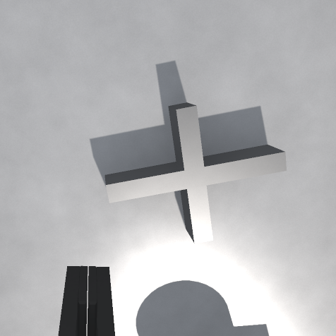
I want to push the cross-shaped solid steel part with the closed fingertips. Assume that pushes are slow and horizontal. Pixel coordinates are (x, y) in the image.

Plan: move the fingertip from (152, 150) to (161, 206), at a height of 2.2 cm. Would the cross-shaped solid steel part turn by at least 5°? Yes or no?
Yes
